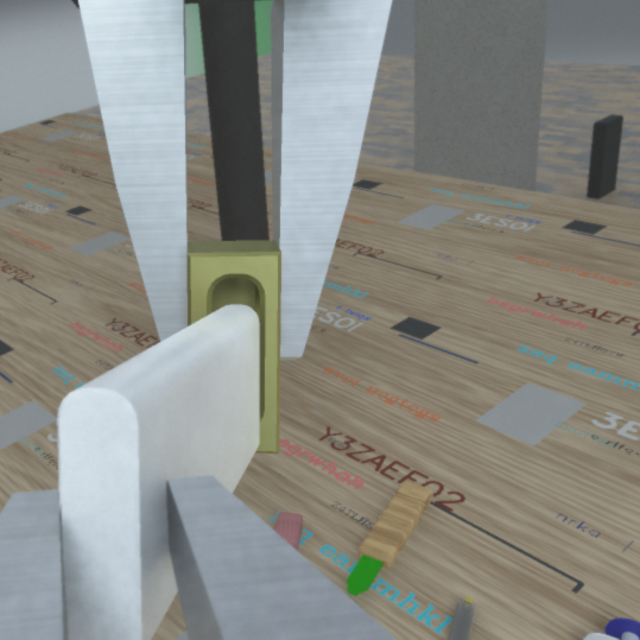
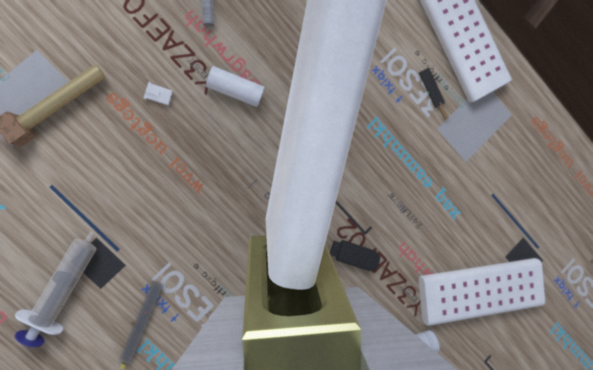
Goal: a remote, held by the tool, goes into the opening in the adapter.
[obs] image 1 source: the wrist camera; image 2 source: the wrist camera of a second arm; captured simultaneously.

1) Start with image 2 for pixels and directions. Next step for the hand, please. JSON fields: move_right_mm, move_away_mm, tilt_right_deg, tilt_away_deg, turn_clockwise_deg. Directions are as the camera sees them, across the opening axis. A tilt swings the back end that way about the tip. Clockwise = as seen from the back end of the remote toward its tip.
{"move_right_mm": 0.6, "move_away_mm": -6.9, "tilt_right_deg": -13, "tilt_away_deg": 7, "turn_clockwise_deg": 1}
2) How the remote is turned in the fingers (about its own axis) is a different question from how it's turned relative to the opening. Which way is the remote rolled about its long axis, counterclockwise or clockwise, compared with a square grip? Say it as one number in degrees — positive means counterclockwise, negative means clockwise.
-2.9
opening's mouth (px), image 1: (236, 354)
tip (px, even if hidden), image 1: (237, 380)
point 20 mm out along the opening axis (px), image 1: (239, 374)
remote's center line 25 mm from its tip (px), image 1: (221, 397)
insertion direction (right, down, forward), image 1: [0.10, -0.21, 0.97]
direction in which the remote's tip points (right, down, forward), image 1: [0.33, -0.09, 0.94]
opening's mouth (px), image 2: (289, 270)
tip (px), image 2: (287, 247)
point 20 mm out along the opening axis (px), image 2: (287, 211)
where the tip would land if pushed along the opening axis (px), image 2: (287, 261)
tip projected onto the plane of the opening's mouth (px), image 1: (236, 375)
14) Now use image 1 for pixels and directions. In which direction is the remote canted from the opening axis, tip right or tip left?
right
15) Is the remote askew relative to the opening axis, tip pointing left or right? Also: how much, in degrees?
right, 11.6°
